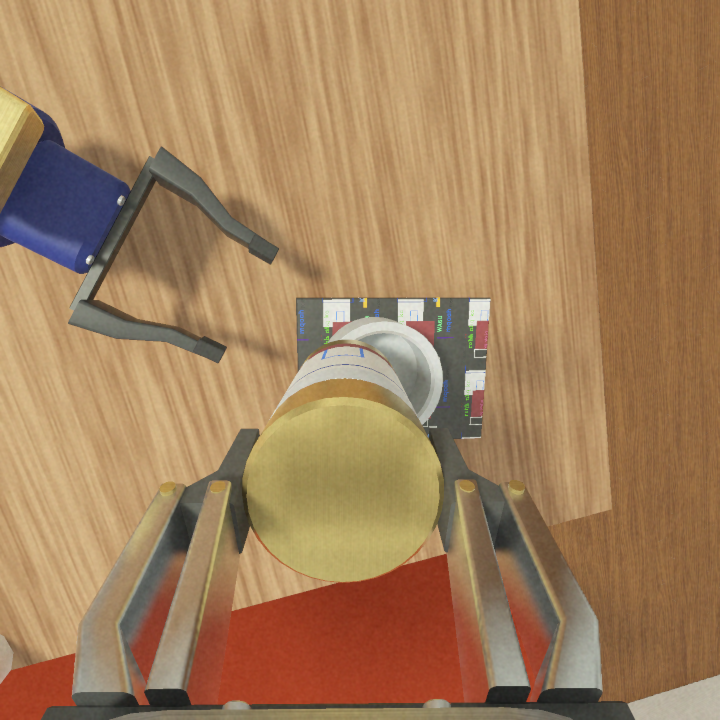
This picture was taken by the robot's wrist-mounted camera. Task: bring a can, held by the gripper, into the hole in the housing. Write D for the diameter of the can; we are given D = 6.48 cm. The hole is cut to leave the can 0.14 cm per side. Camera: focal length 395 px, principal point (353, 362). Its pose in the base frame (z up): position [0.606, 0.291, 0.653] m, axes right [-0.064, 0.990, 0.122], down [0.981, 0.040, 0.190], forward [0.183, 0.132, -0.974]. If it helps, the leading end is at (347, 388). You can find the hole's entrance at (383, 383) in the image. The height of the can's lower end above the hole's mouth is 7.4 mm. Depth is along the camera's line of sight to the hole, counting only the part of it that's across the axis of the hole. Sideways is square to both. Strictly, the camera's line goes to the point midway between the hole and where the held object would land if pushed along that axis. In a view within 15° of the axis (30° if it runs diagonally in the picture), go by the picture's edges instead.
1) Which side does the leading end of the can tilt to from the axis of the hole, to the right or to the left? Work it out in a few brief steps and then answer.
Leading end at (347, 388)
50 mm back along its center line: (346, 413)
If it were straight, that would be at (357, 413)
The difference has a component of 9.5 px to the left
At about 1.92 px/mm, that's 9.5 / 1.92 = 4.9 mm
Its back end leans asin(4.9 / 50) = 6° that way, so its leading end points to the right
=> right
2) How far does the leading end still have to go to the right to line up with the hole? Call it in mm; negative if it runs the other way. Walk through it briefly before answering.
Leading end at (347, 388), hole at (383, 383)
Gap along the axis ≈ 7.4 mm
Pushed straight in, it lands at (345, 385)
Its miss has a component of 33.1 px to the left
Scale that way ≈ 1.5 px/mm
Offset = 33.1 / 1.5 = 22.1 mm
=> 22.1
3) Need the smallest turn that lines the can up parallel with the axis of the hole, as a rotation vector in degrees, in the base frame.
[-7, -1, 0]
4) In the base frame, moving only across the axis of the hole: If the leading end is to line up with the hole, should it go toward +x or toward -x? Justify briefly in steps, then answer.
Move to the right ≈ 22.1 mm, along [-0.56, 0.83, 0.00]
Move further from the camera ≈ 12.2 mm, along [0.83, 0.56, 0.00]
x: 22.1 × -0.56 + 12.2 × 0.83 = -2.3 mm
=> -x
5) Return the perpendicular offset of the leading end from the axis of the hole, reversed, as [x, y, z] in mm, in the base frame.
[-2.3, 25.1, 0.0]
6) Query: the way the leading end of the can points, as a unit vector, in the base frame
[-0.01, 0.11, -0.99]
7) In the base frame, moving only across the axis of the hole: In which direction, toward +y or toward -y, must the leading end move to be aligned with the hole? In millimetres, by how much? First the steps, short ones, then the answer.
Move to the right ≈ 22.1 mm, along [-0.56, 0.83, 0.00]
Move further from the camera ≈ 12.2 mm, along [0.83, 0.56, 0.00]
y: 22.1 × 0.83 + 12.2 × 0.56 = 25.2 mm
=> +y, 25.2 mm
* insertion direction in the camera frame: [-0.12, -0.19, 0.97]
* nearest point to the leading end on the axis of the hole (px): (385, 386)
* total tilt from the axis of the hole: 7°
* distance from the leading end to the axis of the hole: 25.2 mm
